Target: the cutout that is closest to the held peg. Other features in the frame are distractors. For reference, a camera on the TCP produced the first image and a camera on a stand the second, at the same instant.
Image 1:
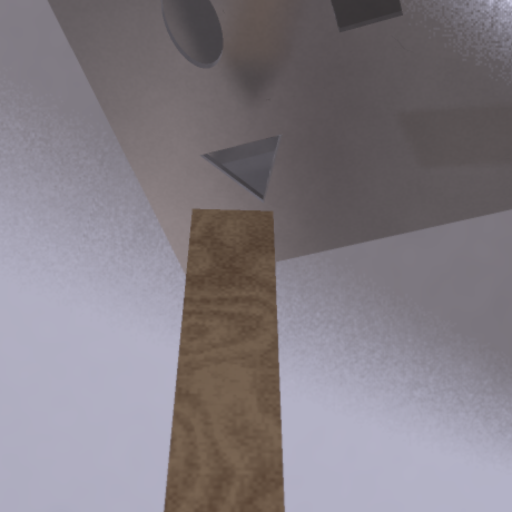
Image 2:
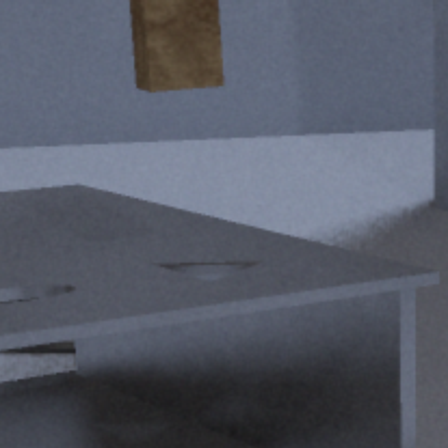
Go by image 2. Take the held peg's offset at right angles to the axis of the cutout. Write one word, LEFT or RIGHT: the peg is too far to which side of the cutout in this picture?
LEFT
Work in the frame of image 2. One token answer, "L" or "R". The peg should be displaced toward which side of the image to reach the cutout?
R
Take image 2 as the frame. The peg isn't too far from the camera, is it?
No, it isn't.
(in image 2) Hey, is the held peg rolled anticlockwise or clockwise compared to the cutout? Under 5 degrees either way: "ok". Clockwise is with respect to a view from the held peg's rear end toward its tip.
Clockwise
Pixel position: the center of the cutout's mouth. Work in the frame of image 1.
[248, 165]
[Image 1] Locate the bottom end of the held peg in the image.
[232, 228]
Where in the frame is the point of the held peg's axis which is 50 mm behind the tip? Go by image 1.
[226, 456]
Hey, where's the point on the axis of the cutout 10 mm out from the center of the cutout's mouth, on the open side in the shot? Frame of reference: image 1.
[246, 192]
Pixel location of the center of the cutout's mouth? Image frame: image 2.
[209, 268]
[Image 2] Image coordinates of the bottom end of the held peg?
[170, 88]
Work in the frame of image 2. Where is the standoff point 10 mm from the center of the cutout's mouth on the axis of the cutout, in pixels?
[207, 206]
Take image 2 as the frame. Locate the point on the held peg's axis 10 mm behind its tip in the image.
[165, 21]
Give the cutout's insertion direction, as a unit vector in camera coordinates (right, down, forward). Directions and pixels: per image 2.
[0.00, 0.95, 0.32]
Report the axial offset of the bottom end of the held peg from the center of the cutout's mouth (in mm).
28 mm
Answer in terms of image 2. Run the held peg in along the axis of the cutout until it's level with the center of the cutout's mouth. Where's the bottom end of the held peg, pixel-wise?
[178, 272]
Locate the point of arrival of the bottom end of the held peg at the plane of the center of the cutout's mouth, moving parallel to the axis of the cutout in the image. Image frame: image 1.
[240, 143]
